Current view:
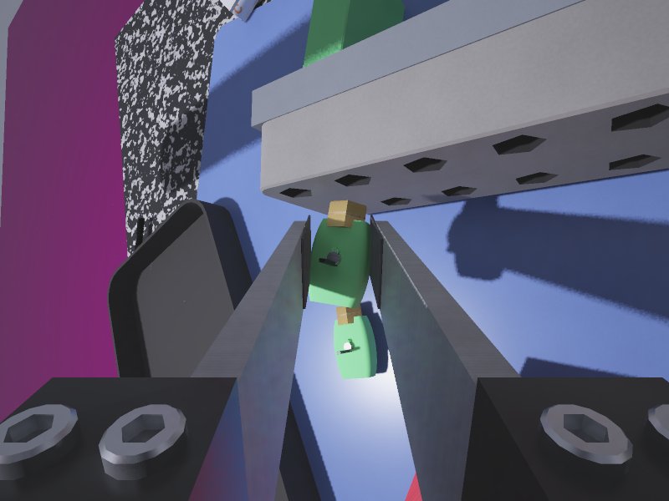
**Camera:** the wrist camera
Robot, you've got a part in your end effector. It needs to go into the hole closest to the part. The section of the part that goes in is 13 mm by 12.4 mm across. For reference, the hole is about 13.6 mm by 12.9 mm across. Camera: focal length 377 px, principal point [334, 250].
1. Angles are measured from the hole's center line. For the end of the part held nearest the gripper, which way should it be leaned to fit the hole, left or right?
right
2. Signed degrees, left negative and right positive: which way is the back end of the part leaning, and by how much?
-9°
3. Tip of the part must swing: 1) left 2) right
1
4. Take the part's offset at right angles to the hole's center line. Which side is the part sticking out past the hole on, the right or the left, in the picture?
left
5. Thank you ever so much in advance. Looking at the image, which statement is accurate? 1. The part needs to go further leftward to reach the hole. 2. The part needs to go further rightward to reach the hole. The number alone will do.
2
